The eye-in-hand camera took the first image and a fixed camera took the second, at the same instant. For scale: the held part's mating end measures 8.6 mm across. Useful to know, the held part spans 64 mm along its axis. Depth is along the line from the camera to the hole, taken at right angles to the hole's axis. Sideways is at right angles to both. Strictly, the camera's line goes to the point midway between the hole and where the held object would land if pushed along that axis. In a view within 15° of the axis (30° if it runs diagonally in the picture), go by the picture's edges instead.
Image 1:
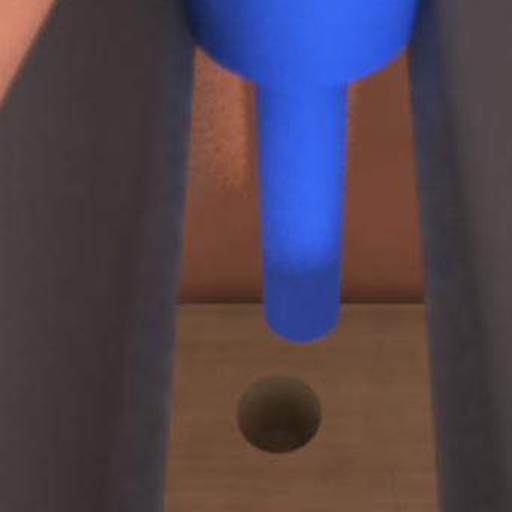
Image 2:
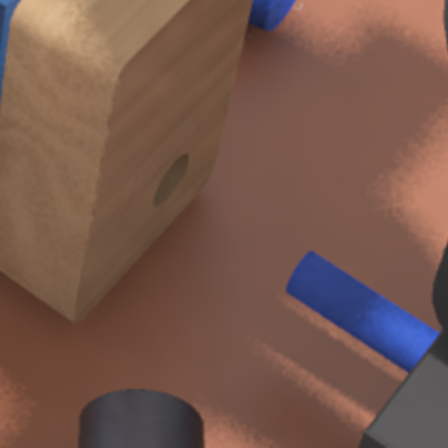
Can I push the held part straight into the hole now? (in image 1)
No. Shift the held part 3 mm left and 2 mm farther from the camera. Then guide it straight in.
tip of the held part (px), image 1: x=301, y=308
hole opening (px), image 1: x=279, y=413
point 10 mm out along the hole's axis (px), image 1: x=278, y=374
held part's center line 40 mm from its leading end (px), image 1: x=301, y=68
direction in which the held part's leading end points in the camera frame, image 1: [0.00, 0.71, 0.70]
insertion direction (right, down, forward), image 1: [0.00, 0.71, 0.70]
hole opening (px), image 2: x=171, y=180
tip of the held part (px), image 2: x=299, y=271
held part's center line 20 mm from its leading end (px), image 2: x=400, y=337
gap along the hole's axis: 29 mm
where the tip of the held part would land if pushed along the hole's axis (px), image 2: x=163, y=182
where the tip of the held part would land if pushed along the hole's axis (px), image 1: x=301, y=427
